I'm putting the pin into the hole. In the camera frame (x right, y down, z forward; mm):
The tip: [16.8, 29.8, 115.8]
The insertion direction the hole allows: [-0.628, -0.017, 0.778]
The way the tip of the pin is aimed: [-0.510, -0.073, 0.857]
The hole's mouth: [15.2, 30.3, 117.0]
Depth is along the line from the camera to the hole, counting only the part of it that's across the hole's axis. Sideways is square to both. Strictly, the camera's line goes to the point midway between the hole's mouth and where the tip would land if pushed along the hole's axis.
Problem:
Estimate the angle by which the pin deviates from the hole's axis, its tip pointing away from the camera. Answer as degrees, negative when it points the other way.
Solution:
6.6
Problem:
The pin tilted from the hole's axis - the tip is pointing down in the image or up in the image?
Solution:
up
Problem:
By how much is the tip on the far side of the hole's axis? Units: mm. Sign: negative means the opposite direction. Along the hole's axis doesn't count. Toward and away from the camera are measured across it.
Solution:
0.2
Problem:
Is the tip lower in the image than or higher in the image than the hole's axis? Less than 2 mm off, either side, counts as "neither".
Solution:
neither
